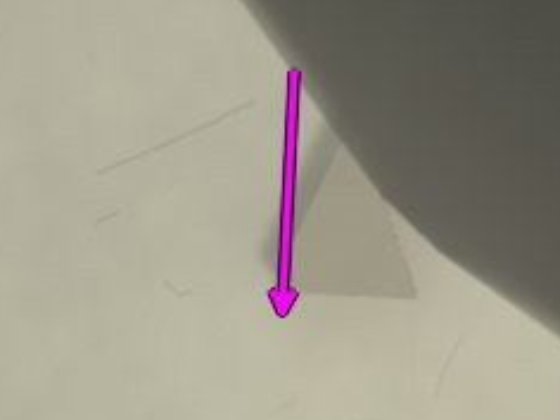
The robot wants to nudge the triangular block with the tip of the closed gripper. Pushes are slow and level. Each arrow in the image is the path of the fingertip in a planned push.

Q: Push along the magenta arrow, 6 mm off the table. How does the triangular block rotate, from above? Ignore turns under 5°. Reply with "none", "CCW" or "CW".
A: CCW
